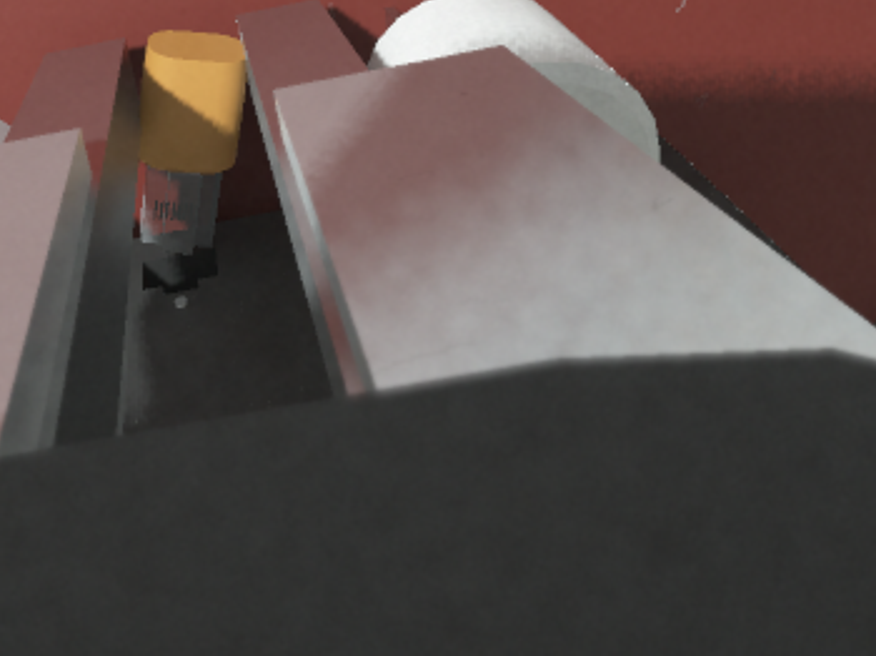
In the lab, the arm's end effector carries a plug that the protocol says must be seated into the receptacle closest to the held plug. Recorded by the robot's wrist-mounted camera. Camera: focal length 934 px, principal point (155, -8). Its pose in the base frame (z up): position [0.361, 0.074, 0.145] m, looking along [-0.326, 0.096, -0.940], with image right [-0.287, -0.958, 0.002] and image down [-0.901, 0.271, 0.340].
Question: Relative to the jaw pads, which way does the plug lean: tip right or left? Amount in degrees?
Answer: Left, 17°

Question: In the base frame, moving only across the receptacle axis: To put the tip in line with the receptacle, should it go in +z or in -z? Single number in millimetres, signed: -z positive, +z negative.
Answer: -4.1

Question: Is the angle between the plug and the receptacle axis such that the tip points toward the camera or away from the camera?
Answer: Away

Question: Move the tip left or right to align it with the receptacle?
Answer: Left

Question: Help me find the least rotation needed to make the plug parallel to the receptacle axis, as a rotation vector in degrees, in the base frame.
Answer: [0, 0, 18]

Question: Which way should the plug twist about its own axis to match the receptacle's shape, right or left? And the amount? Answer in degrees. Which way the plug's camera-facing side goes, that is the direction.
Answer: Left, 1°

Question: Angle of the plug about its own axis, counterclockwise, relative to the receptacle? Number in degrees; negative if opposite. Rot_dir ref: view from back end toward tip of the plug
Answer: +1

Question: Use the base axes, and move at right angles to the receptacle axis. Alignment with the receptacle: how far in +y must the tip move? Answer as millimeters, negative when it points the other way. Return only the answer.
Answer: +0.2

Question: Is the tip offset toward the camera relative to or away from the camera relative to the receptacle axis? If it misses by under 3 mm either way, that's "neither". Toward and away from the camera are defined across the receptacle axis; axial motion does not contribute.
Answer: Away

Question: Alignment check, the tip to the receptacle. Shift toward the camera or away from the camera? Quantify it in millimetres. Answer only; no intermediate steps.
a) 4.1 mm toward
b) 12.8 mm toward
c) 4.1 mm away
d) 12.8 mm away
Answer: a

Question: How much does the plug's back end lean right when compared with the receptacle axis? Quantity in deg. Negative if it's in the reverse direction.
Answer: +18

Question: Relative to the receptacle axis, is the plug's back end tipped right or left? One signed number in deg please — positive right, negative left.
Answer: +18
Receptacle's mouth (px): (179, 268)
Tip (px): (175, 233)
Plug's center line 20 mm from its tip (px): (188, 127)
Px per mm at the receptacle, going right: 6.1
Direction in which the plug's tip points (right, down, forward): [-0.09, 0.93, 0.34]
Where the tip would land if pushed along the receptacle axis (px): (180, 253)
